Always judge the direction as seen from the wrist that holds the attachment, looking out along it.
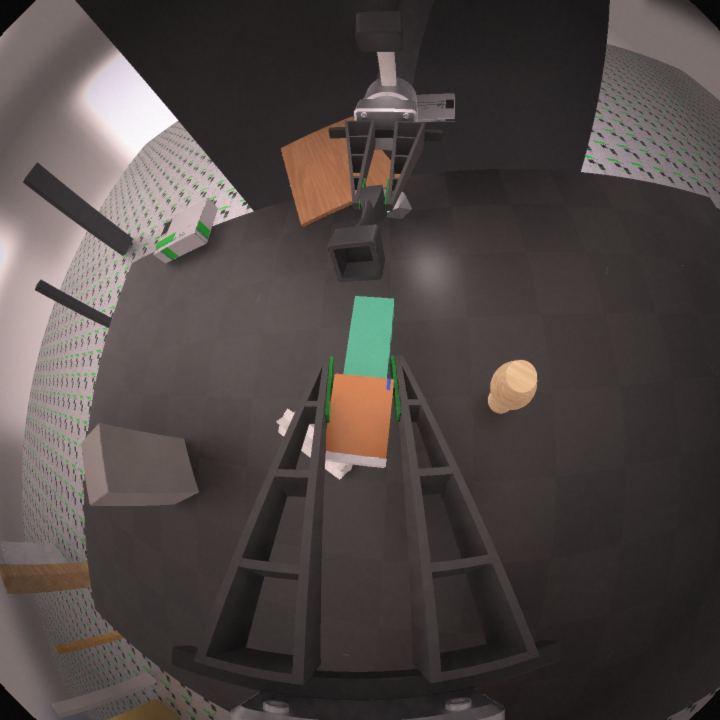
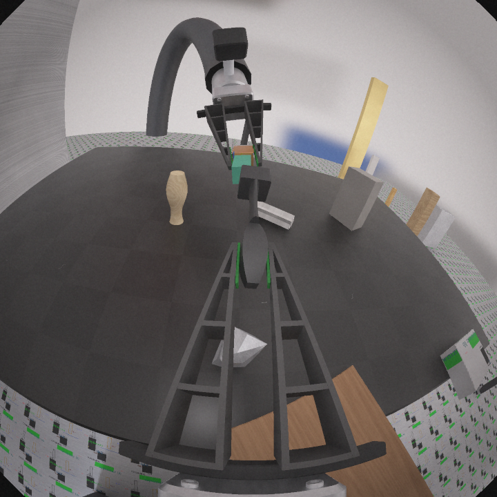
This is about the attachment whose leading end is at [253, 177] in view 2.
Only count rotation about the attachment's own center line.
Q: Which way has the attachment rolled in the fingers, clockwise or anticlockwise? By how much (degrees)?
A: 10° clockwise
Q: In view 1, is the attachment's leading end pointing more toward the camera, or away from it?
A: Toward
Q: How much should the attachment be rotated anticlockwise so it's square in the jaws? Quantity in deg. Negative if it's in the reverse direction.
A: 10
